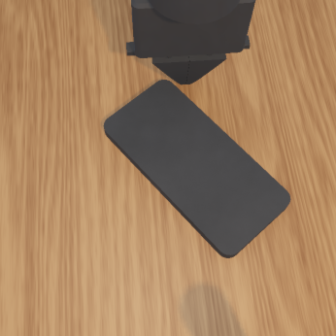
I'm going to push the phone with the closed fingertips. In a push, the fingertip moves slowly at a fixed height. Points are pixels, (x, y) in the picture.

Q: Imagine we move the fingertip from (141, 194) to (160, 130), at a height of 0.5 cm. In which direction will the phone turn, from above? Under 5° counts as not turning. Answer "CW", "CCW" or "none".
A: CW
